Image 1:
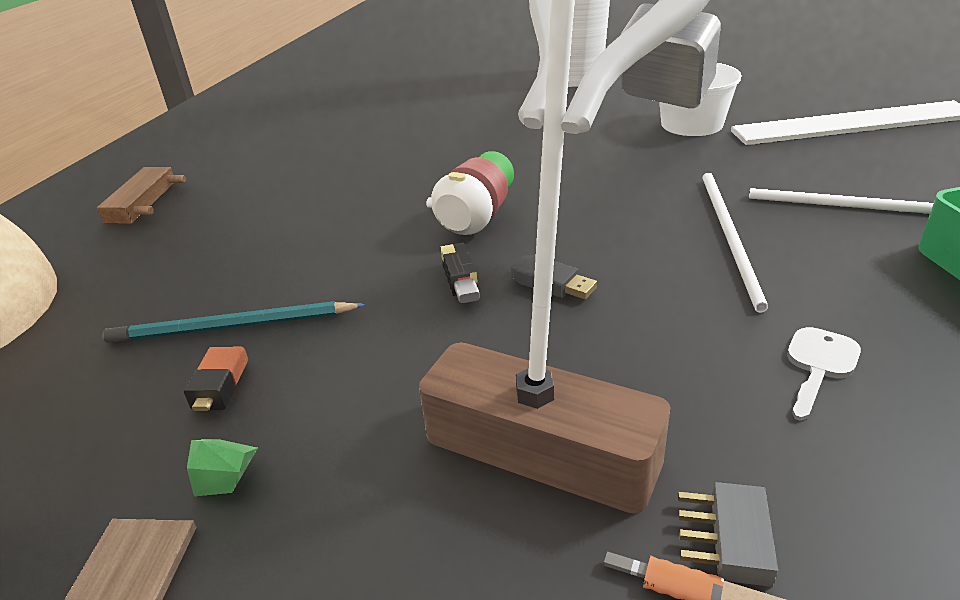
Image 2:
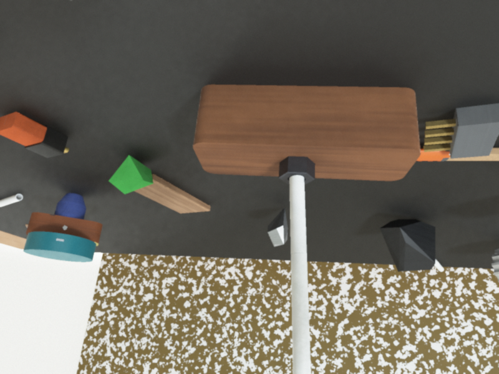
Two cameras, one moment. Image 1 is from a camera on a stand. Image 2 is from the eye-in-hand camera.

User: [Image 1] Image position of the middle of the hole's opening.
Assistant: [534, 379]
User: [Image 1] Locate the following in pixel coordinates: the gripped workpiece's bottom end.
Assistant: [536, 375]
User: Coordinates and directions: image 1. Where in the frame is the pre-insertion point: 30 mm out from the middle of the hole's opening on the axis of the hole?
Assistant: [532, 314]
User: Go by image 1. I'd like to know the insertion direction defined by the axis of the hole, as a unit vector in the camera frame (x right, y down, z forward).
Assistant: [0.07, 0.81, 0.59]
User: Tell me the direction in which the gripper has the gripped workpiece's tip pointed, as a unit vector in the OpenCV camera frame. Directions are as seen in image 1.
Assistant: [-0.01, 0.82, 0.57]
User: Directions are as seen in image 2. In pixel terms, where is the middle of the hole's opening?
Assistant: [296, 179]
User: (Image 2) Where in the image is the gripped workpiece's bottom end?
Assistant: [296, 178]
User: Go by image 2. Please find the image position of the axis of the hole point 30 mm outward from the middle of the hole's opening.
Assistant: [293, 248]
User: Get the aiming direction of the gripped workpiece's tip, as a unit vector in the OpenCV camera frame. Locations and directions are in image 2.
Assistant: [0.03, -0.91, 0.41]
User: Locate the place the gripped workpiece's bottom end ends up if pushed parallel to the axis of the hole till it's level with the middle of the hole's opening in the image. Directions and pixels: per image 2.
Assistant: [296, 177]
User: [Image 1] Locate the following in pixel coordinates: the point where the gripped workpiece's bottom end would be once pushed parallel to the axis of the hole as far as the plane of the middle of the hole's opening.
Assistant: [536, 376]
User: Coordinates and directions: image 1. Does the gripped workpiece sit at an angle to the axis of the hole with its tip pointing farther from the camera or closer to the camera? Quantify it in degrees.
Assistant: 1° closer
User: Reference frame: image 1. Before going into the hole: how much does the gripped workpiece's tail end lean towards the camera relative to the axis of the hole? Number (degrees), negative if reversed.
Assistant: -1
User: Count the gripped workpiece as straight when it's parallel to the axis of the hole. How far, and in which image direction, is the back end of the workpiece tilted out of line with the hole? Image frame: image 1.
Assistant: 4° to the right
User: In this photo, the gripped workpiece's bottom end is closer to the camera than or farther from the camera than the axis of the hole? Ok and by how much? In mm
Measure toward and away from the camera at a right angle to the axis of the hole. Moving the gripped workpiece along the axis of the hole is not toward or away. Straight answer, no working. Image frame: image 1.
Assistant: 1.6 mm farther
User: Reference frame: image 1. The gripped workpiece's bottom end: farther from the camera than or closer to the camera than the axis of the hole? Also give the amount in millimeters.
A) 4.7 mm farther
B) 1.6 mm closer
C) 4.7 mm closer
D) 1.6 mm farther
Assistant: D
